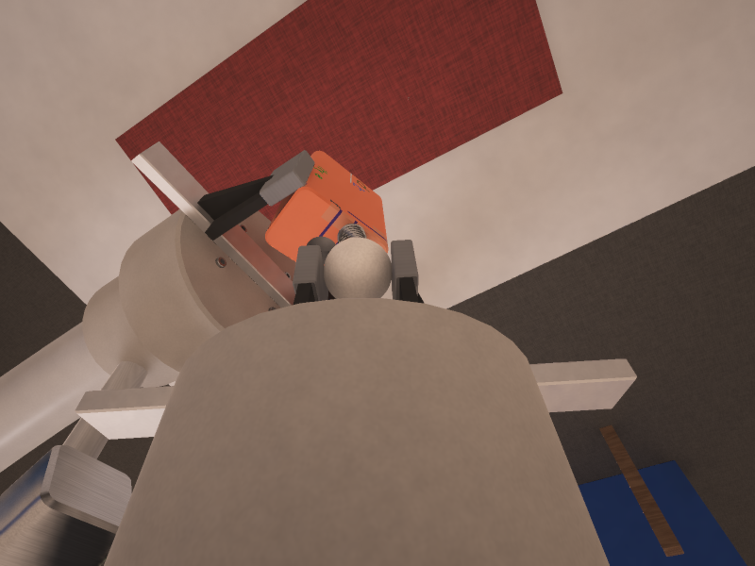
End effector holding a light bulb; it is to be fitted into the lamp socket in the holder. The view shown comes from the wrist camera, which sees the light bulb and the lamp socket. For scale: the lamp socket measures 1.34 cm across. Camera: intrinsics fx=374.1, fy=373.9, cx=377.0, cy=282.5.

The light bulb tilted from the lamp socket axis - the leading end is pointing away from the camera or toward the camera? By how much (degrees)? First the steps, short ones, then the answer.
Leading end at x=351, y=235
30 mm back along its center line: x=359, y=277
If it were straight, that would be at x=349, y=274
The difference has a component of 2.7 px away from the camera
At about 2.48 px/mm, that's 2.7 / 2.48 = 1.1 mm
Its rear end leans asin(1.1 / 30) = 2° that way, so its leading end points toward the camera
Answer: Toward, 2 degrees

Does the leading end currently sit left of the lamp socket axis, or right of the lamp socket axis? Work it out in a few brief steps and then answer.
Leading end at x=351, y=235, lamp socket at x=321, y=250
Gap along the axis ≈ 0.8 mm
Pushed straight in, it lands at x=351, y=235
Its miss has a component of 27.7 px right
Scale that way ≈ 2.42 px/mm
Offset = 27.7 / 2.42 = 11.4 mm
Answer: Right

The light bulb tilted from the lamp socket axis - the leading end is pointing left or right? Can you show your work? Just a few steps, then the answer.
Leading end at x=351, y=235
30 mm back along its center line: x=359, y=277
If it were straight, that would be at x=349, y=274
The difference has a component of 9.8 px right
At about 2.91 px/mm, that's 9.8 / 2.91 = 3.4 mm
Its rear end leans asin(3.4 / 30) = 7° that way, so its leading end points left
Answer: Left

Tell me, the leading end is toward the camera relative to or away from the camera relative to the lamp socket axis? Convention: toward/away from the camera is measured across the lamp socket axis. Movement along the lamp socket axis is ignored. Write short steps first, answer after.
Leading end at x=351, y=235, lamp socket at x=321, y=250
Gap along the axis ≈ 0.8 mm
Pushed straight in, it lands at x=351, y=235
Its miss has a component of 19.6 px toward the camera
Scale that way ≈ 2.15 px/mm
Offset = 19.6 / 2.15 = 9.1 mm
Answer: Toward

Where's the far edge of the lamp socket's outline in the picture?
x=320, y=264

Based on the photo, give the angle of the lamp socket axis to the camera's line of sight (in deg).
29 degrees

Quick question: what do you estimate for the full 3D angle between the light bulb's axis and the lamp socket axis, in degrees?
7 degrees
